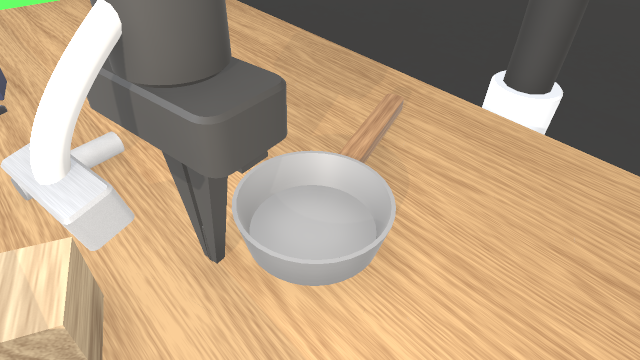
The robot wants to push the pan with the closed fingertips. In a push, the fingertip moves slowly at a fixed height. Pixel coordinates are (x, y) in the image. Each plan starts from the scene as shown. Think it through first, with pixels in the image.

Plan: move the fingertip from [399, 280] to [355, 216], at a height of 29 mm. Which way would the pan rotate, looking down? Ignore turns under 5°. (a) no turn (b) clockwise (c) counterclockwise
Center of mass: [321, 208]
Looking along the push, its line passes 16 mm right of the center of mass.
Pushing on the right turns it counterclockwise.
Answer: c

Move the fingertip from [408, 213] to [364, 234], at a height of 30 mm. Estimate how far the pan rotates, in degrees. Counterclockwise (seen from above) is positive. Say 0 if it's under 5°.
Center of mass: [321, 208]
Looking along the push, its line passes 55 mm left of the center of mass.
Pushing on the left turns it clockwise.
Answer: -26
